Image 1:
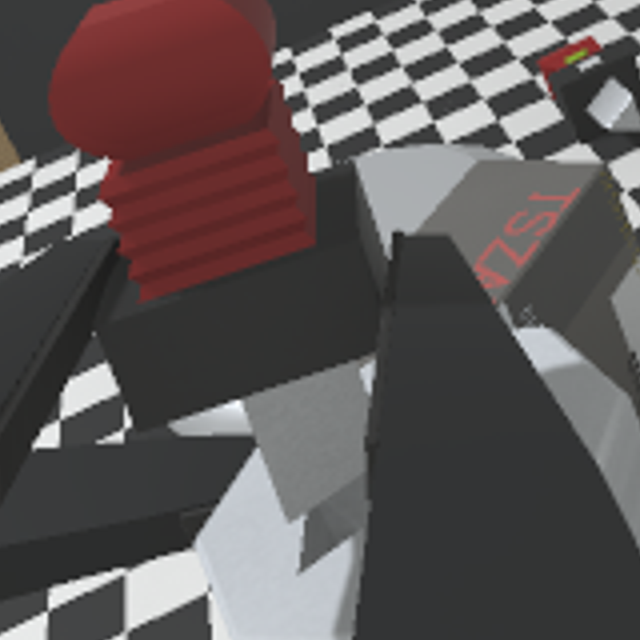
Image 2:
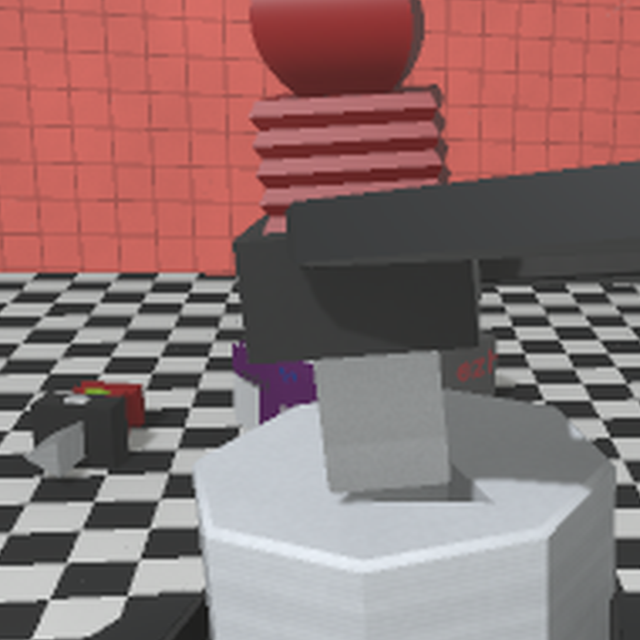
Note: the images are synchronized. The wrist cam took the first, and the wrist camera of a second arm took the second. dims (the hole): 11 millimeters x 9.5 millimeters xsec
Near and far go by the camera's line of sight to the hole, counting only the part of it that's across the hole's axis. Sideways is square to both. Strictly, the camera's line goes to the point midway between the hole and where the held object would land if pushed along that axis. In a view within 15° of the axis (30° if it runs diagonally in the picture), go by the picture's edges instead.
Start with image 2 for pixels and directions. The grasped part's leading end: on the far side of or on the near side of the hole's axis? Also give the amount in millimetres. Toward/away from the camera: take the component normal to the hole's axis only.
0.4 mm to the near side
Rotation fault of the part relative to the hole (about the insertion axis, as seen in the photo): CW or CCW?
CCW
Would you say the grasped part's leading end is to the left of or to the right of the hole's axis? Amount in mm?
3.9 mm left
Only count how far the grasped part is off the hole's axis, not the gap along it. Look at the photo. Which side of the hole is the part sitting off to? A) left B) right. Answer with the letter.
A
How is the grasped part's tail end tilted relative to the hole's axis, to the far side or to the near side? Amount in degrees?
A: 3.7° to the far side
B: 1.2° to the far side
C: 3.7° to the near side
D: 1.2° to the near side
A
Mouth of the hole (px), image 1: (338, 517)
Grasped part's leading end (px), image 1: (323, 478)
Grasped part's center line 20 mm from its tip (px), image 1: (248, 277)
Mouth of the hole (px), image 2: (437, 486)
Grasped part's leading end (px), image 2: (392, 476)
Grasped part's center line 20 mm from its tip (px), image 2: (370, 258)
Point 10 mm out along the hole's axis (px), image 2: (433, 384)
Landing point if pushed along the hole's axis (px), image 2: (393, 492)
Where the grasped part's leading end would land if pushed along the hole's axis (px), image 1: (330, 492)
